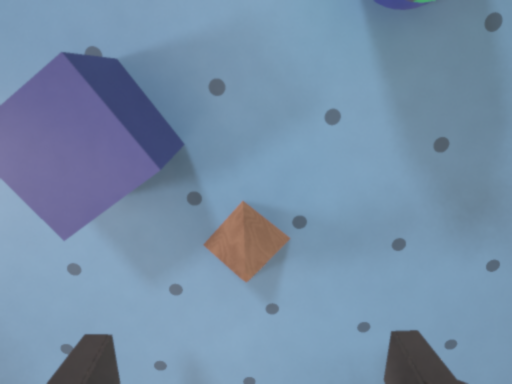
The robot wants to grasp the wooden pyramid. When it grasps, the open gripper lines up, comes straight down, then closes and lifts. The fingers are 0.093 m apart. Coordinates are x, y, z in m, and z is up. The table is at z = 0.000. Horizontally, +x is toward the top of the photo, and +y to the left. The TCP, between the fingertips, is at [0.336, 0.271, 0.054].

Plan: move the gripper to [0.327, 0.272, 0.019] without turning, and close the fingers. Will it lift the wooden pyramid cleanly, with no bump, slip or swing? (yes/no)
no
